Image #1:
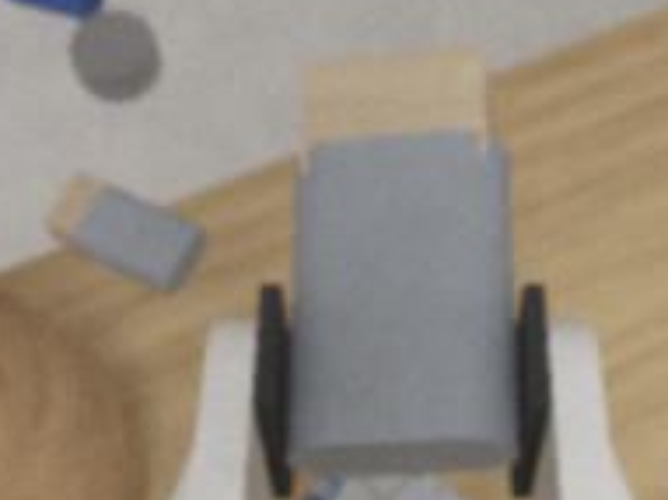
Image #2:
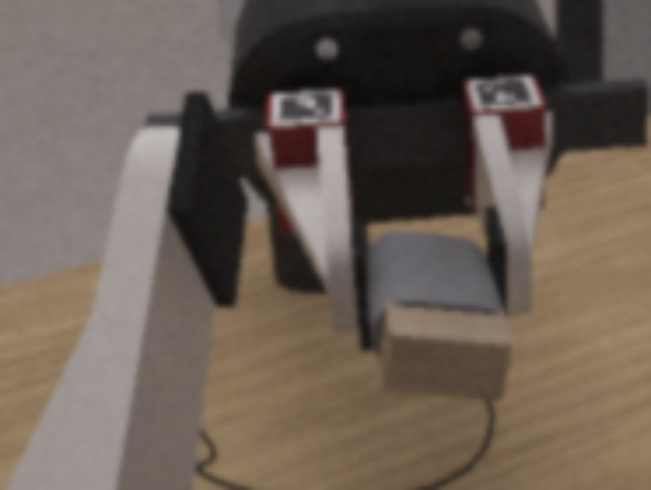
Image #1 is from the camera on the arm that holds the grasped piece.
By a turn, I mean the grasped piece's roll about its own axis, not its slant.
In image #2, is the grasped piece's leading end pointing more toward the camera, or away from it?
Toward

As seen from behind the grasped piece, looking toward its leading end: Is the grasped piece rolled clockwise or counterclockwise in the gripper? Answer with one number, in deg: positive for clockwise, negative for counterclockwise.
-11

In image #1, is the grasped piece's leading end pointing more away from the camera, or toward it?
Away
